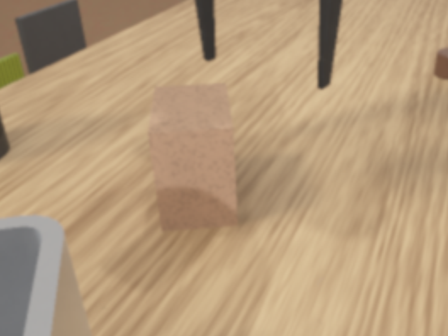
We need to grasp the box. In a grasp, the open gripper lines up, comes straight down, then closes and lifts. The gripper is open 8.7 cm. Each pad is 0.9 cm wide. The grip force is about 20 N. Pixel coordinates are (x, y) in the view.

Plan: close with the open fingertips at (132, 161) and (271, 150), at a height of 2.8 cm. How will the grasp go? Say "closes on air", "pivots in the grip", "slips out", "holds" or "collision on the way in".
holds
